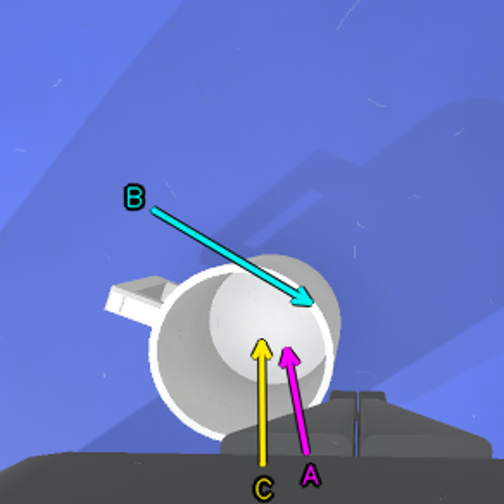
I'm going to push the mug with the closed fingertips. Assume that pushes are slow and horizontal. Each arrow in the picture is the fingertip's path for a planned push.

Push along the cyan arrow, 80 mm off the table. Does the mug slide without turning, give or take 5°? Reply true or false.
false
